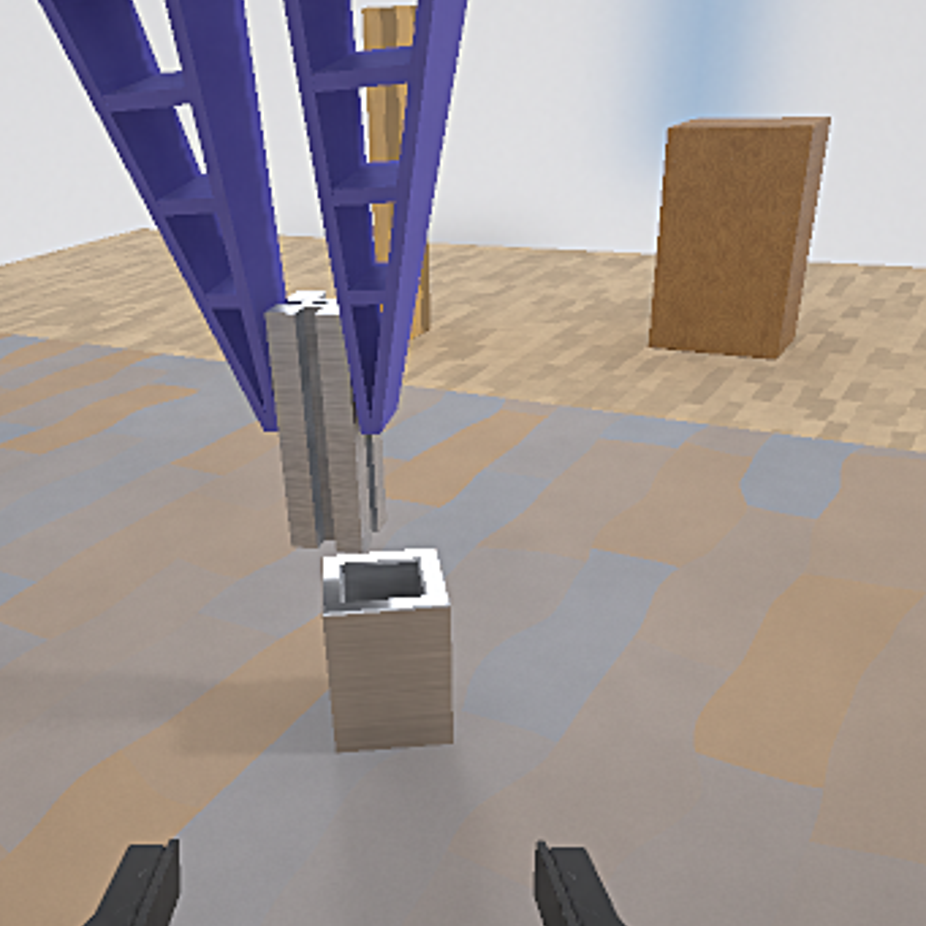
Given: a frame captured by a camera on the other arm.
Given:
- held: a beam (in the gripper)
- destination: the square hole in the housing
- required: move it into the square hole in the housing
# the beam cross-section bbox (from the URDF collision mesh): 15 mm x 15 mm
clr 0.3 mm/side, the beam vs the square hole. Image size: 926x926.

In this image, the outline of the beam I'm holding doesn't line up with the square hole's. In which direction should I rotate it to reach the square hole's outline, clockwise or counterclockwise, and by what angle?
Counterclockwise, 22°.
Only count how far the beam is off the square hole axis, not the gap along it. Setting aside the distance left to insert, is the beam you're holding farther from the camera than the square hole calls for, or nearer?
Farther
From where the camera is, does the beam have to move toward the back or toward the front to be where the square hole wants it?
front
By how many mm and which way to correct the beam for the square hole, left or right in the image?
7.8 mm right
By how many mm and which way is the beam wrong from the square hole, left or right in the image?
7.8 mm left
